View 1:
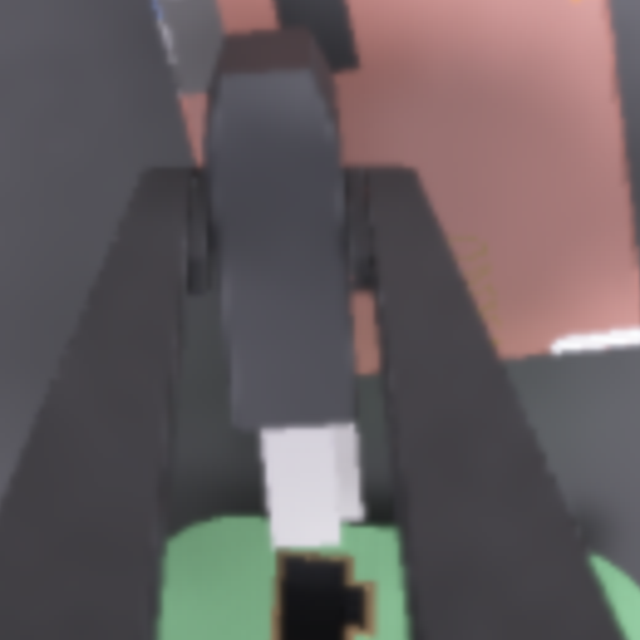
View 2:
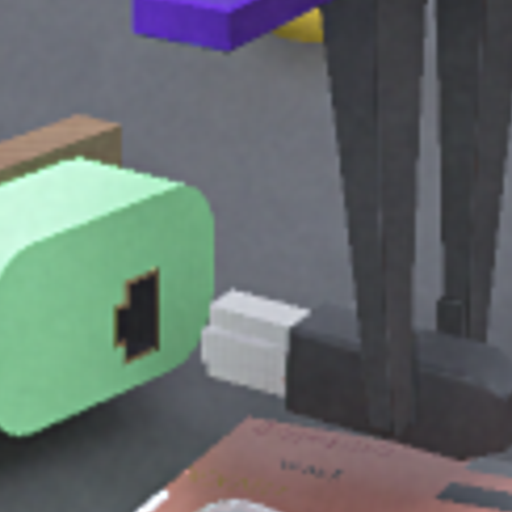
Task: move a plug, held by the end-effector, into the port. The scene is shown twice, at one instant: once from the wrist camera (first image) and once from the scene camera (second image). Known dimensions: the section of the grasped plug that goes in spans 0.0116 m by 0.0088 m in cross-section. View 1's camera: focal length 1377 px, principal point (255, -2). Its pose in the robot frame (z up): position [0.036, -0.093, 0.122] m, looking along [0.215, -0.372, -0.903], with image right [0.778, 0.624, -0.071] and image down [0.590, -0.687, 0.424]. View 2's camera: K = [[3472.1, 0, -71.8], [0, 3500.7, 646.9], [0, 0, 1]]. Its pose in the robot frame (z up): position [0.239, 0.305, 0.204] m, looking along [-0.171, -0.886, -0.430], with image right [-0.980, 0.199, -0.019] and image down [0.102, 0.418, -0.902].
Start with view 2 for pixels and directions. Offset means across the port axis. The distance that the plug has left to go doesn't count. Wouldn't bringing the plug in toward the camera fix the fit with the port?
Yes

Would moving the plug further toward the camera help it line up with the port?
Yes

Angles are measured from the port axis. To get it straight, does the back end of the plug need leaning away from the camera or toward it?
Toward the camera

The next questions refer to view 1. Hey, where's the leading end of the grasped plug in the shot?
(305, 505)

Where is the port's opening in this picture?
(313, 603)

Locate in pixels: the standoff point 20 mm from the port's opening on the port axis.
(325, 459)

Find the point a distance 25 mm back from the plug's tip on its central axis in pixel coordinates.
(287, 296)

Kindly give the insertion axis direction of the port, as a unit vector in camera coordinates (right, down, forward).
[-0.04, 0.90, 0.43]

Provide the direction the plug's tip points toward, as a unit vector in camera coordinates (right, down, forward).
[0.08, 0.93, 0.37]

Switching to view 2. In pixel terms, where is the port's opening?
(141, 316)

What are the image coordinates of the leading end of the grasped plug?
(218, 332)

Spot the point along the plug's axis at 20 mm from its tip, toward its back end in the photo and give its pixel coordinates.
(333, 364)

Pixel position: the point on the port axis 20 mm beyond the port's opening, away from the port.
(243, 345)

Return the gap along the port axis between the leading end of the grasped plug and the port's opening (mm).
13.9

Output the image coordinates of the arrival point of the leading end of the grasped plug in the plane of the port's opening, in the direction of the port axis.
(147, 312)

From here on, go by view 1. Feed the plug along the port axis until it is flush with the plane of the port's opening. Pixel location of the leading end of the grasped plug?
(298, 603)
